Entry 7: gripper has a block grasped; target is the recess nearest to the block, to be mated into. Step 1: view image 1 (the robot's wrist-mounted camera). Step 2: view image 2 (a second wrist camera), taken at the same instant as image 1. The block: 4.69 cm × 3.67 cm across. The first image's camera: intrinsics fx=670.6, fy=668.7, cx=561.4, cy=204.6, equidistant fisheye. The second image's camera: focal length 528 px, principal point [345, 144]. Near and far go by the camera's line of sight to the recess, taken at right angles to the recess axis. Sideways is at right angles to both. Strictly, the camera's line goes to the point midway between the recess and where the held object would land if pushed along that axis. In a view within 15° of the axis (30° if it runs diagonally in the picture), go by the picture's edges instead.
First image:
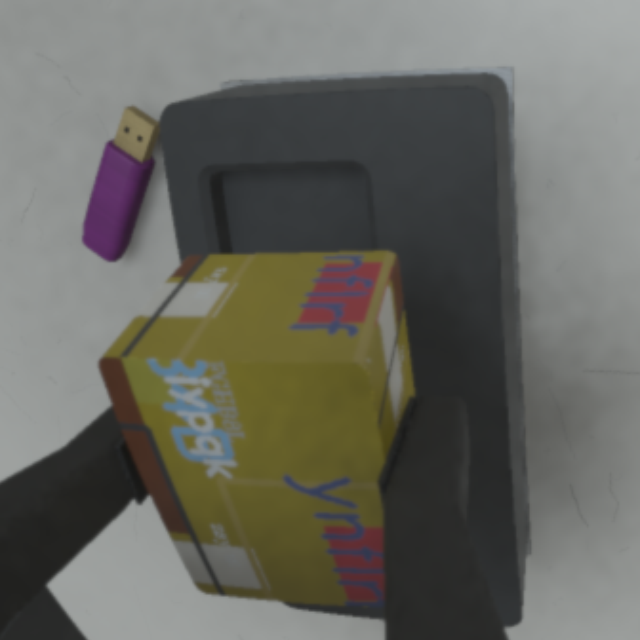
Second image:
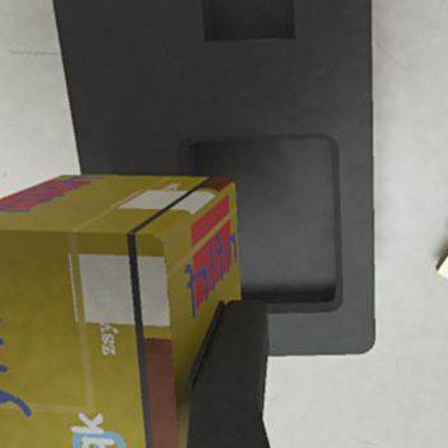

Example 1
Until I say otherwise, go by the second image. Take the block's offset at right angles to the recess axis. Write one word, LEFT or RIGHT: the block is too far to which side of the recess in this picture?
LEFT
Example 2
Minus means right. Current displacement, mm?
16.4 mm
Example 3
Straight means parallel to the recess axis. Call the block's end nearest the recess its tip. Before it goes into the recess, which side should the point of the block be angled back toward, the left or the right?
It should be angled back toward the left.
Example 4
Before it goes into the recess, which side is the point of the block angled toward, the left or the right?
It's angled toward the right.
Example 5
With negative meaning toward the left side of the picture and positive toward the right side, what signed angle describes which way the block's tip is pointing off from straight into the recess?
+7.5°
